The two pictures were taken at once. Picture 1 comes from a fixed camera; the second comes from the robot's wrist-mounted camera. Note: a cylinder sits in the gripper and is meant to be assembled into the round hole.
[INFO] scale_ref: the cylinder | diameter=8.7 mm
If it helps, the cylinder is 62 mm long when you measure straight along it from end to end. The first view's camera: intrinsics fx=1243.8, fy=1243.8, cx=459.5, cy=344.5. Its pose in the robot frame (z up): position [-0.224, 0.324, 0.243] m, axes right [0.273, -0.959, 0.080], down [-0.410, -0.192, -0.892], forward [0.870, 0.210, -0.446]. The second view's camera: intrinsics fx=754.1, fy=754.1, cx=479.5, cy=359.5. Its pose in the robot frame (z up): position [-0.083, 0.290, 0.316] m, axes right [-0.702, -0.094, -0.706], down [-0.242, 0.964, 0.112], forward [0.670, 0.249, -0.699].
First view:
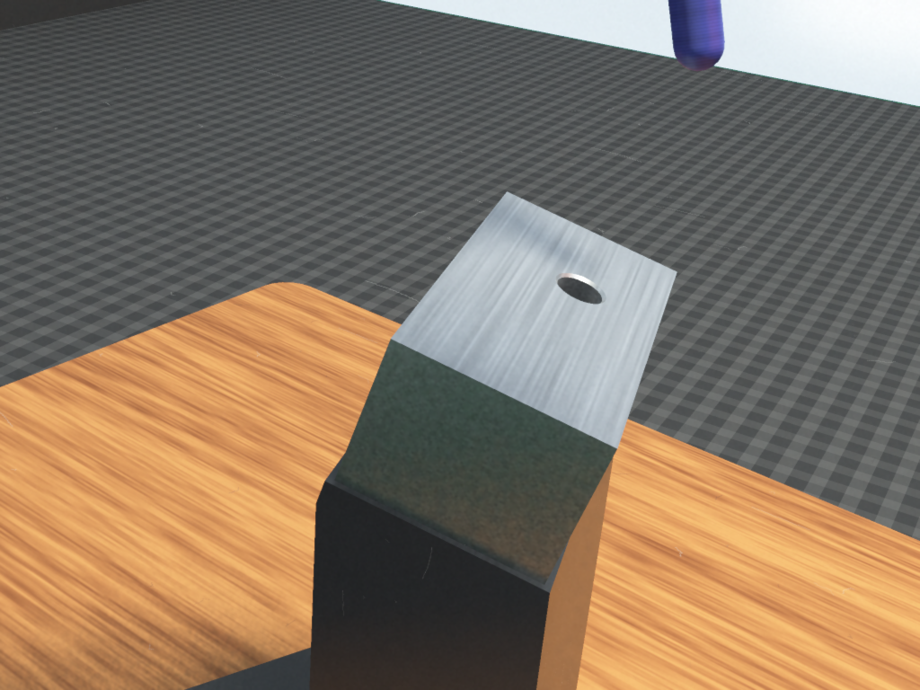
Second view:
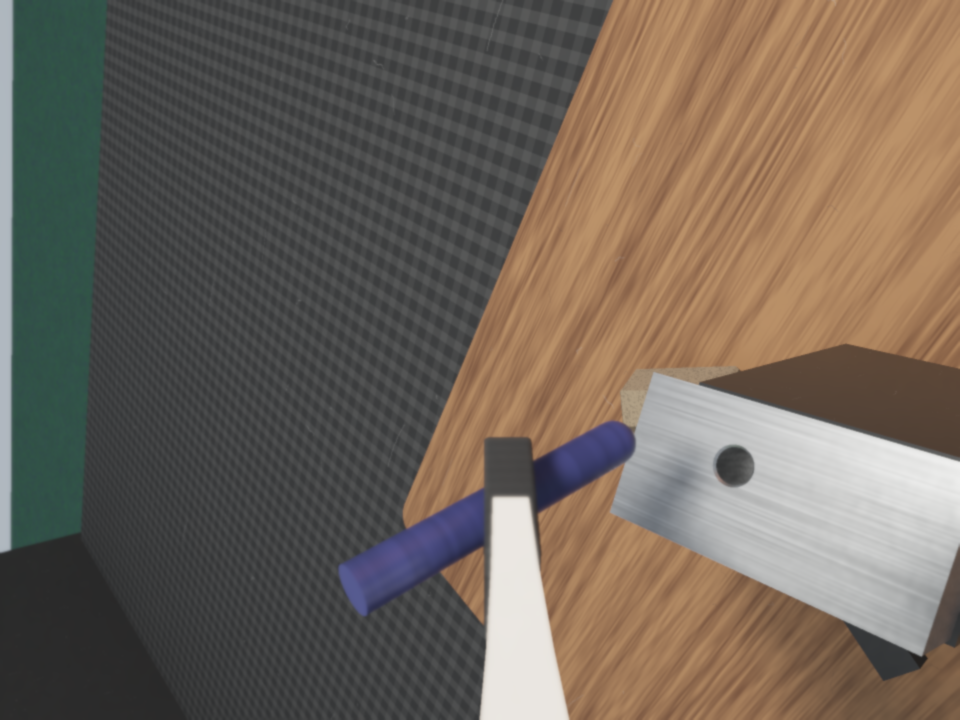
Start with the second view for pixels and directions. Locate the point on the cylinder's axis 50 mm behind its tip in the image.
[417, 553]
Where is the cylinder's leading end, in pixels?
[628, 434]
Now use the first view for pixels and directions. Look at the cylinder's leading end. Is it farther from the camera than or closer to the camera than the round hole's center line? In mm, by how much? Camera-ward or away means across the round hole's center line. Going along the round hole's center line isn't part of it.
farther, 3.4 mm
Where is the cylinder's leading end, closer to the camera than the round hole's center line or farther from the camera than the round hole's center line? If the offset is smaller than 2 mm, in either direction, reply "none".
farther
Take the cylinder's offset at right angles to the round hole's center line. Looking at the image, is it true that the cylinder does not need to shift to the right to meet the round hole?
Yes
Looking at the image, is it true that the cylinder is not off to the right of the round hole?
No
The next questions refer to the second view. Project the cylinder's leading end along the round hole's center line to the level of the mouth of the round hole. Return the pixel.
[723, 451]
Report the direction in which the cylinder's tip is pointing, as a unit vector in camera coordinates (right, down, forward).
[0.79, -0.34, 0.51]
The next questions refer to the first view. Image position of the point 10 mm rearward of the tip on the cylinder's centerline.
[695, 11]
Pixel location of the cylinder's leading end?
[701, 70]
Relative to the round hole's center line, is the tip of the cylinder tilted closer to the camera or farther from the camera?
closer
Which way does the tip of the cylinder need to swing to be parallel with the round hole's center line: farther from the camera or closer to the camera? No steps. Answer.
farther
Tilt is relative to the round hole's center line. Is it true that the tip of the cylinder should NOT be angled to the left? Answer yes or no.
no
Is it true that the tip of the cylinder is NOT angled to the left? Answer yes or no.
yes
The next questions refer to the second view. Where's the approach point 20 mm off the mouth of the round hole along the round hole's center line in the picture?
[696, 460]
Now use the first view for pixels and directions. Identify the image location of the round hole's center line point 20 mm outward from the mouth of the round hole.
[624, 196]
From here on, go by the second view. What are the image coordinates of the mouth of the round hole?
[733, 465]
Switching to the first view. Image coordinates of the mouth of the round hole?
[580, 288]
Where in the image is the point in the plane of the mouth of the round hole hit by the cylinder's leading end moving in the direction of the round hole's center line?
[596, 287]
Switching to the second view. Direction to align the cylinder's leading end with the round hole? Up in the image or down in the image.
down
